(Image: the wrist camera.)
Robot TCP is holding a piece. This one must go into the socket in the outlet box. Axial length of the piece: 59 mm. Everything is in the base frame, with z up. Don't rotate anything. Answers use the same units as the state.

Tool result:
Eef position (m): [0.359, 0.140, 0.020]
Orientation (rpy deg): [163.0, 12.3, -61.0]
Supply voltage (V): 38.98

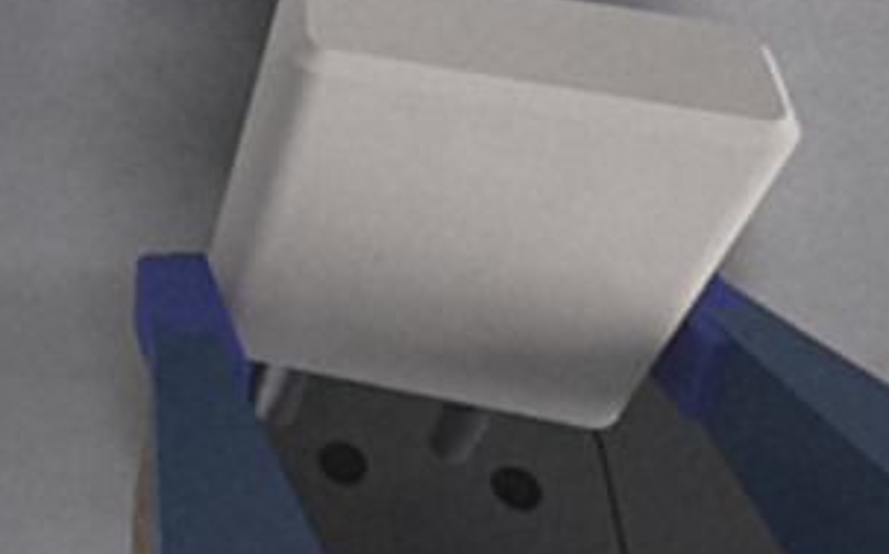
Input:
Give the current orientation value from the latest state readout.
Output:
[163.0, 12.3, -61.0]
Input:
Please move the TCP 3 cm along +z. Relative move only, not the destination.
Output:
[0.000, 0.000, 0.030]
